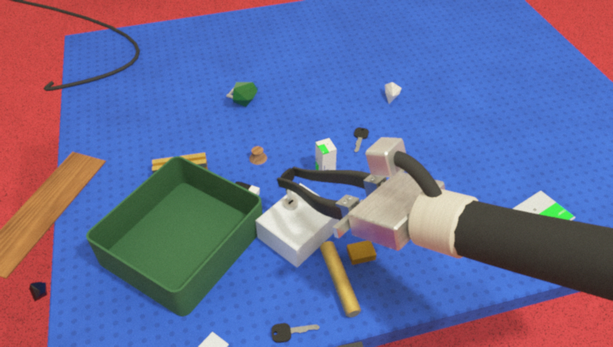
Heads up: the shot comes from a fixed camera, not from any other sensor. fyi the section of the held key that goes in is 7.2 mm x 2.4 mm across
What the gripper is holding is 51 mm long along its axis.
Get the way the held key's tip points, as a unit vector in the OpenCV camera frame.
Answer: [0.04, 0.68, 0.73]

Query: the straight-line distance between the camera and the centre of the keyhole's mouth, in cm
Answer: 64.6 cm

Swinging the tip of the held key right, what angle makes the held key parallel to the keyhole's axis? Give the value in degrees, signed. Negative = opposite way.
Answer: -2

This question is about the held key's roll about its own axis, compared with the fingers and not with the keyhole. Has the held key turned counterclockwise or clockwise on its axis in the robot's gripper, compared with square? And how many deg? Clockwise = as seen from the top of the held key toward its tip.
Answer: Unclear from this view: probably between 33° clockwise and 17° counterclockwise. A closer look or another angle would help.

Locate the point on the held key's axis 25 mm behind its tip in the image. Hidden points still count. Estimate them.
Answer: [288, 186]

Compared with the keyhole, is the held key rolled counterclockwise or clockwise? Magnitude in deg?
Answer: Hard to tell from this view: somewhere between 8° clockwise and 42° counterclockwise. I'd look again from closer, or from another side.

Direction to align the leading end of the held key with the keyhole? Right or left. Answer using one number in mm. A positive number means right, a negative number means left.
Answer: 1.6

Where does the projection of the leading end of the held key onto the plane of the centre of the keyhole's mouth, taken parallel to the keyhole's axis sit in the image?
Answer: [289, 200]

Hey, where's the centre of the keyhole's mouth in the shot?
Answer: [290, 202]

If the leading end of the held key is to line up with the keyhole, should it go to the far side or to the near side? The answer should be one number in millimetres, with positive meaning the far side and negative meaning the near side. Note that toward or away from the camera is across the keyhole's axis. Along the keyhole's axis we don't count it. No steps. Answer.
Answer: -1.7

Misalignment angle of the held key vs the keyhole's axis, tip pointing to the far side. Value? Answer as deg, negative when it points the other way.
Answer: 0

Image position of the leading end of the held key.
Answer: [289, 200]
